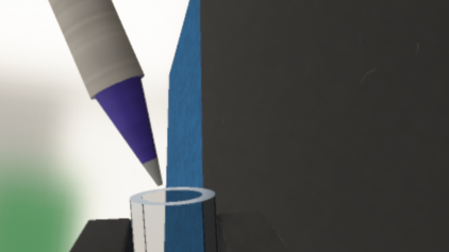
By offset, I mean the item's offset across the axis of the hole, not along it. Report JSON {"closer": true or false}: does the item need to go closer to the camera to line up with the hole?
{"closer": false}
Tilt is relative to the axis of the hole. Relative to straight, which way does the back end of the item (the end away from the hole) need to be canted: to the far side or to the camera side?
Camera side
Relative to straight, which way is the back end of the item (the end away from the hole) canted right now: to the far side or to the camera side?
Far side
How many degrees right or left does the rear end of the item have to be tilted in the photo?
20° right.
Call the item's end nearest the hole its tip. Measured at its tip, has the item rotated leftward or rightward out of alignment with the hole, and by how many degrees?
Rightward, 20°
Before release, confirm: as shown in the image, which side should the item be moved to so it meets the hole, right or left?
Right
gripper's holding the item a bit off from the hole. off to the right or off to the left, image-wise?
to the left
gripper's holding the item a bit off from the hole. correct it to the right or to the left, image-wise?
to the right
